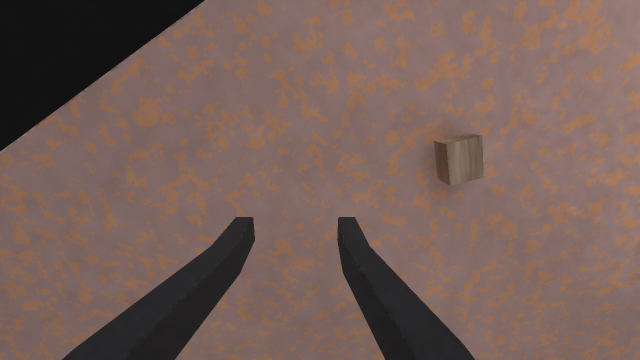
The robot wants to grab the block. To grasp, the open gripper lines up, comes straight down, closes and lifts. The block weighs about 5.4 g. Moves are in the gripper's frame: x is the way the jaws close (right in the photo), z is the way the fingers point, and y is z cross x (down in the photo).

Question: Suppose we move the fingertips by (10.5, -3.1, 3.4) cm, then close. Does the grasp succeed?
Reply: Yes.

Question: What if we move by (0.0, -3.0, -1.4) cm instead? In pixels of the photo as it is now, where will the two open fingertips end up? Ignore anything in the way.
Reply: (241, 186) and (342, 187)

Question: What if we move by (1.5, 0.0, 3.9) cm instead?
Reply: (289, 201) and (353, 201)
